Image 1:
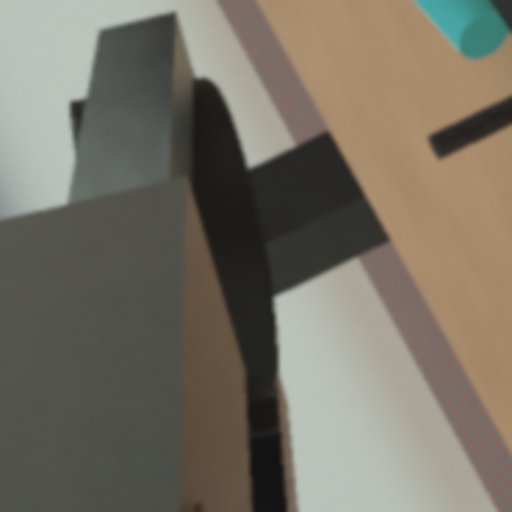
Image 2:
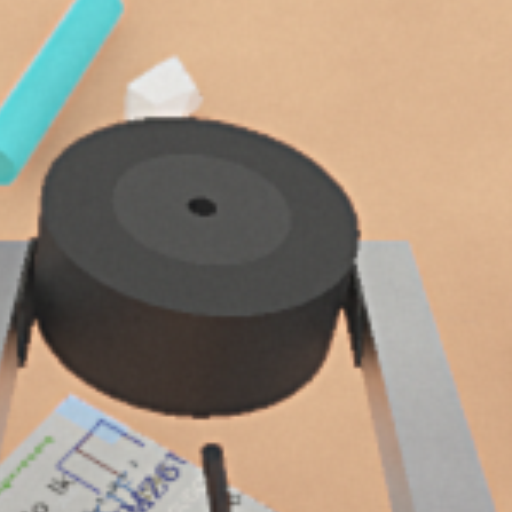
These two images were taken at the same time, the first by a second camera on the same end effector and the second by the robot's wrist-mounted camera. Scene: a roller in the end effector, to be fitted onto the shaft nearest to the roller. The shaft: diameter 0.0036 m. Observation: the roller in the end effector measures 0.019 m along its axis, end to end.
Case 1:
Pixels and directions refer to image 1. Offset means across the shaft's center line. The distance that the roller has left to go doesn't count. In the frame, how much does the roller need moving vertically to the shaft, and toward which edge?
0.8 mm, toward the bottom edge
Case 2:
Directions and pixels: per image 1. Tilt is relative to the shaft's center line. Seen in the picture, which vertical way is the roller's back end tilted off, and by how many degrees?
Up, 15°
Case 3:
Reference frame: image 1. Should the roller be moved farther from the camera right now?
No
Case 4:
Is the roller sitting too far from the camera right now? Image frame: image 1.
Yes
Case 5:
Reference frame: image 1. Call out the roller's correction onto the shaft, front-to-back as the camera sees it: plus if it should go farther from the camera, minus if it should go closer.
-4.2 mm
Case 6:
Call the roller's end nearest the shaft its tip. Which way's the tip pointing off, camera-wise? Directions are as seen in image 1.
Away from the camera.
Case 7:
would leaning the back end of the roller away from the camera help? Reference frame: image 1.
yes
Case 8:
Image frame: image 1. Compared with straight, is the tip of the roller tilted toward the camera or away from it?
The tip is tilted 3° away from the camera.
